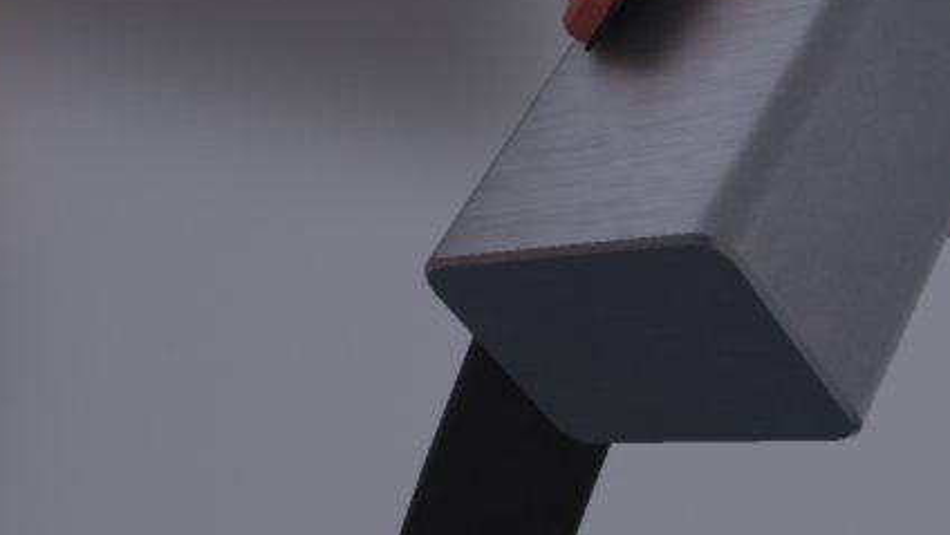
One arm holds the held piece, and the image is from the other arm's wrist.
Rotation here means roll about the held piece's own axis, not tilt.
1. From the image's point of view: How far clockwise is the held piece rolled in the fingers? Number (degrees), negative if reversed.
+31
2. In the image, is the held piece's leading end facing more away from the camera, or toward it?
Toward
